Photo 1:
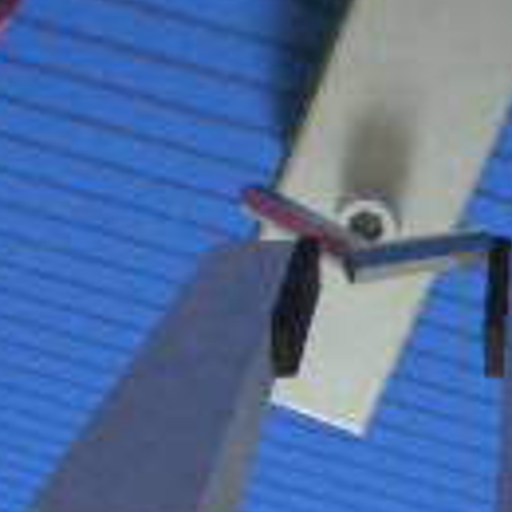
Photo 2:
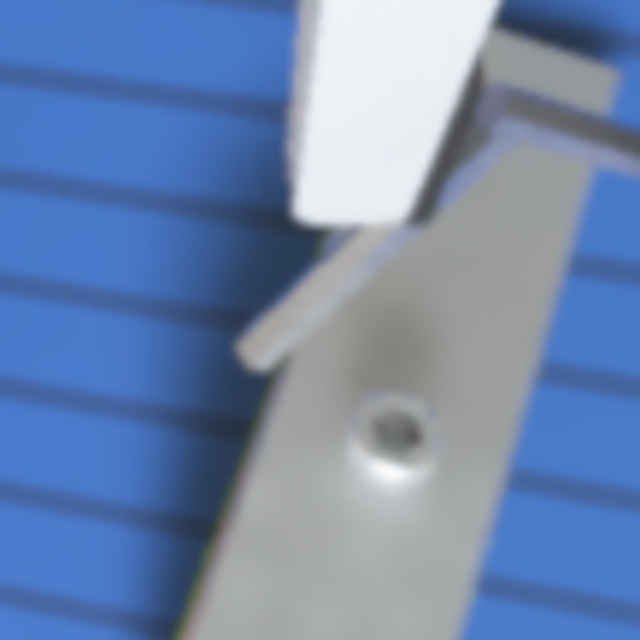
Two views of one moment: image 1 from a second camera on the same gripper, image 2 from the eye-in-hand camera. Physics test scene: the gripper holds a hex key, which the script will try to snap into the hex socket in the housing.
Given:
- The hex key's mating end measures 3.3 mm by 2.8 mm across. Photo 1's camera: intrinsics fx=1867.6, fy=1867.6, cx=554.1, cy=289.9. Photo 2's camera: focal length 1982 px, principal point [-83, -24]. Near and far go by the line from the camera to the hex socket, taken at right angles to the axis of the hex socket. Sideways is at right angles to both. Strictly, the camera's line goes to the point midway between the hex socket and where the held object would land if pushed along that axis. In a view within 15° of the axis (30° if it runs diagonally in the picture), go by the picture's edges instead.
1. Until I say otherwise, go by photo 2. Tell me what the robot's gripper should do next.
Tilt the hex key's tail end 21° left and 20° towards the camera, pivoting on its tip. Roll it 24° clockwise, as seen from its tail end. Move the hex key 11 mm right. Then push it straight in.
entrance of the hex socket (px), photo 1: [365, 227]
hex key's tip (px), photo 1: [251, 197]
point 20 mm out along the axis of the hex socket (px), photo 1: [345, 313]
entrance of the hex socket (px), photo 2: [397, 431]
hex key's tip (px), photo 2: [253, 352]
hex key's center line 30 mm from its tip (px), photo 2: [511, 113]
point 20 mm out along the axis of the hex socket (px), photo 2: [449, 316]
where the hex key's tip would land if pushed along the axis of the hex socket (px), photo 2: [247, 372]
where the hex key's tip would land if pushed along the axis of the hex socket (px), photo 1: [257, 183]
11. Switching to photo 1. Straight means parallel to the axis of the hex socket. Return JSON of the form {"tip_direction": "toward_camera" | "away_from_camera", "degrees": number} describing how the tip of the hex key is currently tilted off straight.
{"tip_direction": "away_from_camera", "degrees": 19}
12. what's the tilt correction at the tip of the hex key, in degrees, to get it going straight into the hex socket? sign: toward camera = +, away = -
+19°
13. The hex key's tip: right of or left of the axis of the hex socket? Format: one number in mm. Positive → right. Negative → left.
-11
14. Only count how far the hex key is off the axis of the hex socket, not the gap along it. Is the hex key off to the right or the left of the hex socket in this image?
The left
